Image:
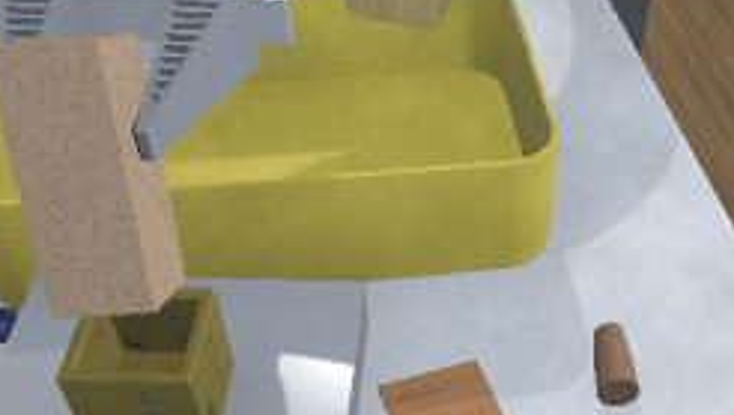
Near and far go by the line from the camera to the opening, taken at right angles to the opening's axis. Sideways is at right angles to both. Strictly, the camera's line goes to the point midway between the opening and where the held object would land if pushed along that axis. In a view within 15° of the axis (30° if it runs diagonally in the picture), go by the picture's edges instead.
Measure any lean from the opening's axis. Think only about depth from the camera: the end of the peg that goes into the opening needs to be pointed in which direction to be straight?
Away from the camera
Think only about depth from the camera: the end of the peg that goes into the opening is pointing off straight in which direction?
Toward the camera
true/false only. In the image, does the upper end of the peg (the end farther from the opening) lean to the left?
false
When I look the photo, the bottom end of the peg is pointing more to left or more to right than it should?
left
